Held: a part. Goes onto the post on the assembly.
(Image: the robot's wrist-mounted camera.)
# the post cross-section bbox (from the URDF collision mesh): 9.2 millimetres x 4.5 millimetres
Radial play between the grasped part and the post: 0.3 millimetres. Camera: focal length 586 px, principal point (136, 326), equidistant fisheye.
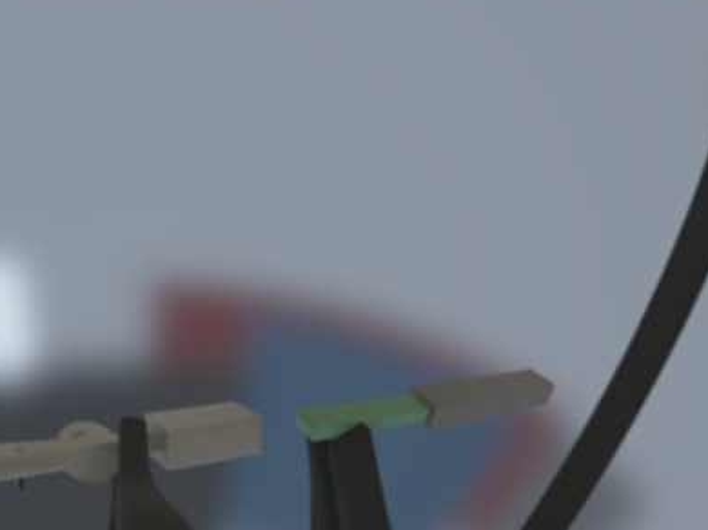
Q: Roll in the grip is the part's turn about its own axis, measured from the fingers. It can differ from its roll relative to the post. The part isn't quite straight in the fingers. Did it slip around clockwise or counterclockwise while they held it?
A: It slipped around counterclockwise, 17 degrees.
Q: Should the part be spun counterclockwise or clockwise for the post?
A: Clockwise
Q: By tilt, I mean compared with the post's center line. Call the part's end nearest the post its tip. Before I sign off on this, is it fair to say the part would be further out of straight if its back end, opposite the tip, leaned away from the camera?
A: Yes
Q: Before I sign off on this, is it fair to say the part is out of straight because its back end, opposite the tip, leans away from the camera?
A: Yes
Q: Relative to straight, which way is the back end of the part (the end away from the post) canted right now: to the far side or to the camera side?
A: Far side
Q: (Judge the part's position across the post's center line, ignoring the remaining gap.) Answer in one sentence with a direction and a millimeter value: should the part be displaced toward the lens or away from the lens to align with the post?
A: It should be displaced 1.8 mm away from the lens.
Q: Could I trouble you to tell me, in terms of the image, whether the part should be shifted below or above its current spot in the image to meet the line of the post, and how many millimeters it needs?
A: Below, 1.5 mm
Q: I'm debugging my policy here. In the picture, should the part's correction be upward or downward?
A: Downward
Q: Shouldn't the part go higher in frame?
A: No
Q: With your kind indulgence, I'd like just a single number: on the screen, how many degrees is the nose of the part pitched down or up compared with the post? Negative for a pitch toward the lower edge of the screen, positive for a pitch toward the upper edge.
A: +3°
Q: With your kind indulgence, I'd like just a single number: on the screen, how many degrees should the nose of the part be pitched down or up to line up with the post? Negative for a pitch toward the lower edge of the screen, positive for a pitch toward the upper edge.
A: -3°
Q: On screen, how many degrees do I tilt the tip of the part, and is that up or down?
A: 3°, down
